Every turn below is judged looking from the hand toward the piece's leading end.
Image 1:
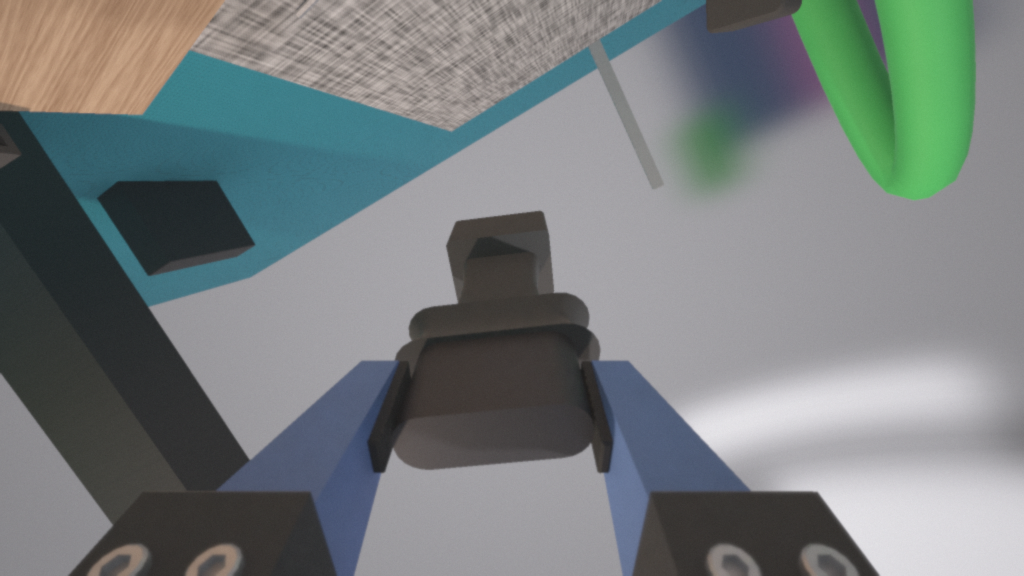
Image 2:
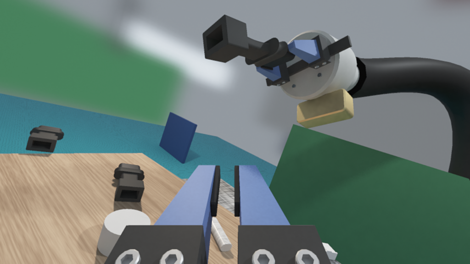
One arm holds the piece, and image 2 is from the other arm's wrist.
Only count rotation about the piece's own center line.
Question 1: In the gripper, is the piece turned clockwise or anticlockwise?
Anticlockwise
